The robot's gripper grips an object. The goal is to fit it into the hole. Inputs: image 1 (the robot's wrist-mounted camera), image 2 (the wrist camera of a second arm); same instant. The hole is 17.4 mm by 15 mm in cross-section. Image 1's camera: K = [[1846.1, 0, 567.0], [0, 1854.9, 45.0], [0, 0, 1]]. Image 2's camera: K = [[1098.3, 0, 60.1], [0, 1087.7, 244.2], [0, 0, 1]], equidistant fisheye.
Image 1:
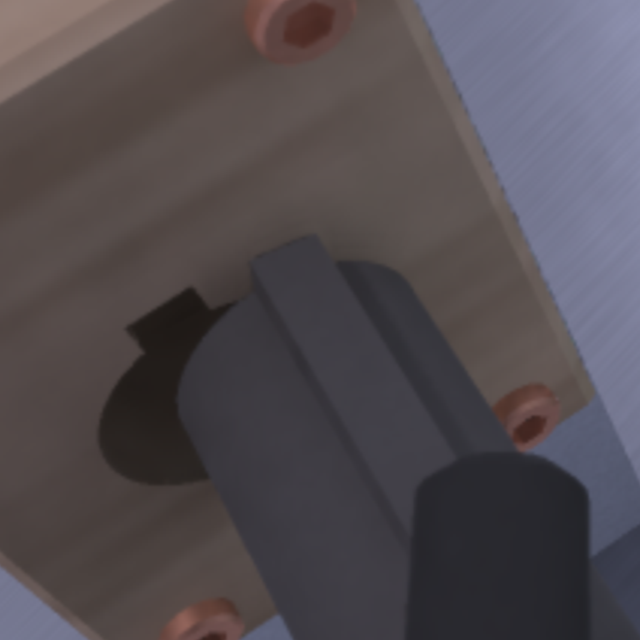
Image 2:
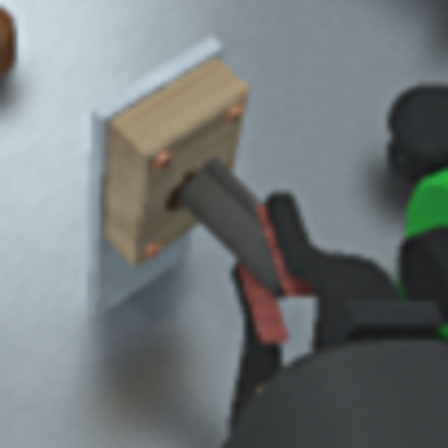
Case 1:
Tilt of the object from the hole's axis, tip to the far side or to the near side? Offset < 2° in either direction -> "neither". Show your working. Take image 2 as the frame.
If it were straight, the object would be seen about 68° from end-on
It's seen about 67° from end-on
Its back end leans 68 - 67 = 1° to the near side, so its tip points to the far side
Answer: neither
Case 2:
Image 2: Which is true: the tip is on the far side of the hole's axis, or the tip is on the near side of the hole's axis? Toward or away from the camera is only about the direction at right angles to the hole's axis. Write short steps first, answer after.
Image 2: tip at (199, 182), hole at (185, 191)
Image 1: tip at (295, 348), hole at (226, 392)
Let g be the gap along the axis, d the offset away from image 2's camera, and s the offset downward in image 2
s ≈ -4.1 mm
In image 2 it looks 0.9 mm out along the axis: 0.92 g + 0.38 d = 0.9
In image 1 it looks 4.5 mm across the axis (right is positive): 0.55 d - 0.83 s = 4.5
Solving: g = 0.2 mm, d = 2.0 mm
Answer: Far side
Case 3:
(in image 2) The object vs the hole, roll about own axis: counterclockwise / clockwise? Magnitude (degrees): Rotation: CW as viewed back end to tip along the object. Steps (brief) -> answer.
Across its tip, its midline runs from (181, 190) to (215, 175)
Matched to the hole, that would run from (180, 194) to (216, 171)
So it's rolled about 15° clockwise
Answer: 15° clockwise
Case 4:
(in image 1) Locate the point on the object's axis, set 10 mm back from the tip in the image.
(372, 480)
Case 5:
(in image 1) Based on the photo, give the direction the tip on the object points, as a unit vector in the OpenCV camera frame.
[-0.50, -0.60, 0.62]
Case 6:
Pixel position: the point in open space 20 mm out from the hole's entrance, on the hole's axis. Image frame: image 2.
(235, 240)
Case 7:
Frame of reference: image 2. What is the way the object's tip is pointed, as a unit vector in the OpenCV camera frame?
[-0.60, -0.67, 0.43]
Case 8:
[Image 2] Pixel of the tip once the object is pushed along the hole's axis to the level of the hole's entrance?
(198, 182)
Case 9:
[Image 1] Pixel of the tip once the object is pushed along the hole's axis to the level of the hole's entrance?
(293, 346)
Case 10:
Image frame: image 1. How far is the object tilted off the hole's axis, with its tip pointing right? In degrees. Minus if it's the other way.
0
